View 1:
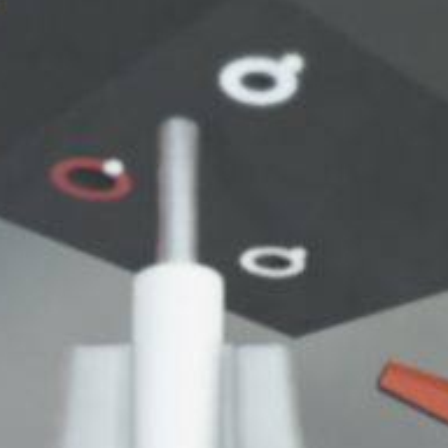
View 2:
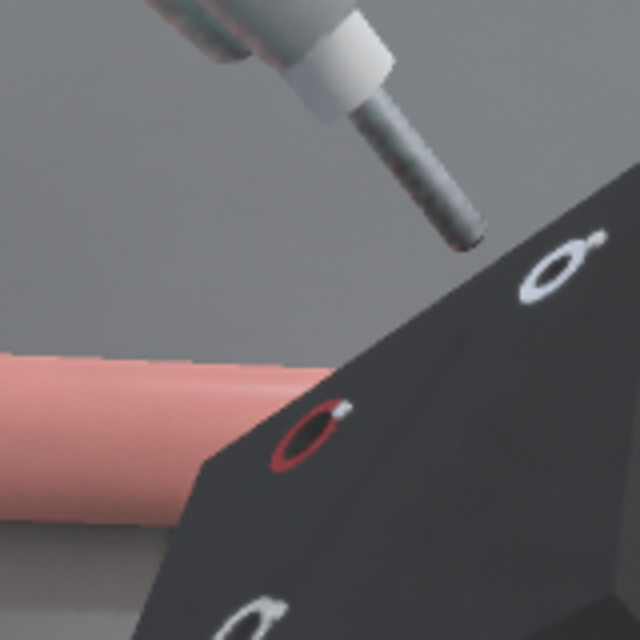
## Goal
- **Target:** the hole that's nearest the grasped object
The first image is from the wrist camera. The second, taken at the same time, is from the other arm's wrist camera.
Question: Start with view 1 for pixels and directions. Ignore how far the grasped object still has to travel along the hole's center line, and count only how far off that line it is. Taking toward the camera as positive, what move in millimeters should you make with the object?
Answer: 2 mm

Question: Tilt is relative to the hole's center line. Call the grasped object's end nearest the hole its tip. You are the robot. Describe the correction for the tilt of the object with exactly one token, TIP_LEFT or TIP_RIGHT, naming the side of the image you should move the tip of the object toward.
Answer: TIP_RIGHT

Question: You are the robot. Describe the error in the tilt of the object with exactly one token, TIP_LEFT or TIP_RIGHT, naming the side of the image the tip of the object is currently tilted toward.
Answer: TIP_LEFT
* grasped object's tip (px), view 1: [179, 125]
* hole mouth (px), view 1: [258, 81]
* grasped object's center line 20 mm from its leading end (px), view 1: [177, 302]
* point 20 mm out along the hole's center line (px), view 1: [243, 254]
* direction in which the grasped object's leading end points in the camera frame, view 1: [0.00, -0.91, 0.42]
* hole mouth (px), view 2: [552, 271]
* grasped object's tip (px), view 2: [472, 241]
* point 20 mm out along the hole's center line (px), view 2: [413, 99]
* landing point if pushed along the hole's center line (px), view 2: [505, 280]
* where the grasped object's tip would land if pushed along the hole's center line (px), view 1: [183, 85]

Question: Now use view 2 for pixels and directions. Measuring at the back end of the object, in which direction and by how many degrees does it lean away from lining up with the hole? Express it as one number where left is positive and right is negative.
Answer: -2°
